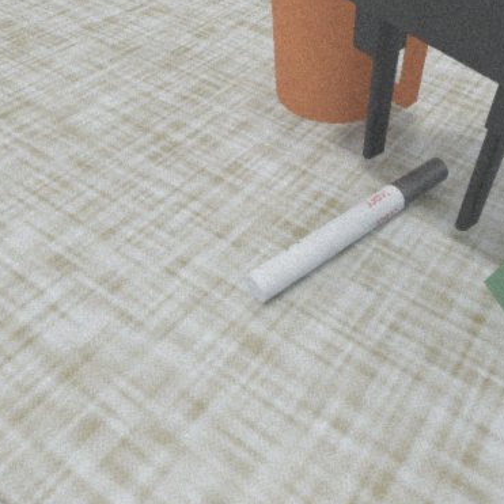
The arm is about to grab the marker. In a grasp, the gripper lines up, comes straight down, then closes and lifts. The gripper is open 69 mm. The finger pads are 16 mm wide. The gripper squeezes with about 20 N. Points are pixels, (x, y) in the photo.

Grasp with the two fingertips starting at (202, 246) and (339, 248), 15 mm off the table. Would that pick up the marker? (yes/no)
no
